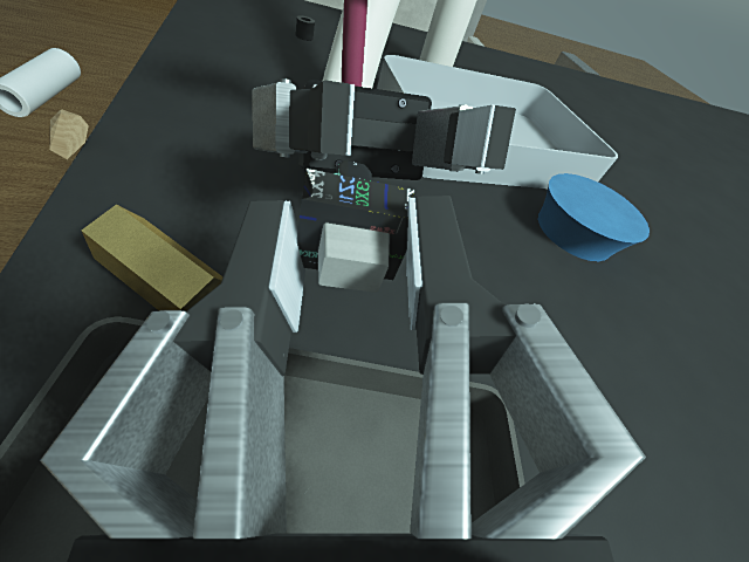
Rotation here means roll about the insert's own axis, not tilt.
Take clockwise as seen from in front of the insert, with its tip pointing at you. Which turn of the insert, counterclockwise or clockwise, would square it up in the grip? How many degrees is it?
Clockwise, 16.4 degrees
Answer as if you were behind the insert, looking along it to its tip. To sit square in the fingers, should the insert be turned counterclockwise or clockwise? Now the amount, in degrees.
Counterclockwise, 16.4 degrees
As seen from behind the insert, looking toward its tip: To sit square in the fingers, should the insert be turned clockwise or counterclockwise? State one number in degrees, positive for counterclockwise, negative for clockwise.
+16.4
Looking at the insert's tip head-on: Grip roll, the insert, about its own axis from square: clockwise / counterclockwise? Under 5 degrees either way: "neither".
Counterclockwise
